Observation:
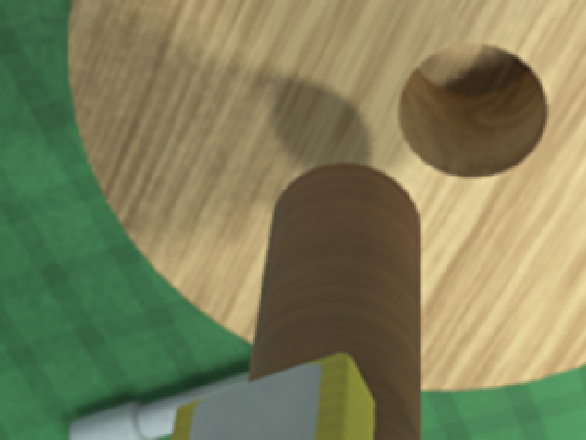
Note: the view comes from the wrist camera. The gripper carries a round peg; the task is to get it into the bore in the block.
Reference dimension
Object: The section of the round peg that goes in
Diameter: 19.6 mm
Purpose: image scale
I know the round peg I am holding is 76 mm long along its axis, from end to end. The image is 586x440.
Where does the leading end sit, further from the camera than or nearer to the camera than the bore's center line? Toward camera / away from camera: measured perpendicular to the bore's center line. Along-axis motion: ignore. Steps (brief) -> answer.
Leading end at (346, 222), bore at (473, 113)
Gap along the axis ≈ 17.4 mm
Pushed straight in, it lands at (354, 155)
Its miss has a component of 50.2 px further from the camera
Scale that way ≈ 6.51 px/mm
Offset = 50.2 / 6.51 = 7.7 mm
Answer: Further
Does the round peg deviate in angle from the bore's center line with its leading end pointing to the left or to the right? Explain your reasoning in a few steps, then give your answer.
Leading end at (346, 222)
20 mm back along its center line: (340, 306)
If it were straight, that would be at (336, 311)
The difference has a component of 4.3 px to the right
At about 8.28 px/mm, that's 4.3 / 8.28 = 0.5 mm
Its back end leans asin(0.5 / 20) = 1° that way, so its leading end points to the left
Answer: Left
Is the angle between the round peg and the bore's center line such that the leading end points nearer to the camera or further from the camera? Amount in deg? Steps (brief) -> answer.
If it were straight, the round peg would be seen about 32° from end-on
It's seen about 30° from end-on
Its back end leans 32 - 30 = 2° nearer to the camera, so its leading end points further from the camera
Answer: 2° further
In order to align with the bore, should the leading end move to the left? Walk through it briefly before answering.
Leading end at (346, 222), bore at (473, 113)
Gap along the axis ≈ 17.4 mm
Pushed straight in, it lands at (354, 155)
Its miss has a component of 115.4 px to the left
Scale that way ≈ 7.3 px/mm
Offset = 115.4 / 7.3 = 15.8 mm
Answer: No
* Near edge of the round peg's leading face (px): (348, 169)
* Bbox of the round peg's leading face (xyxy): [287, 169, 406, 273]
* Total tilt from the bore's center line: 3°
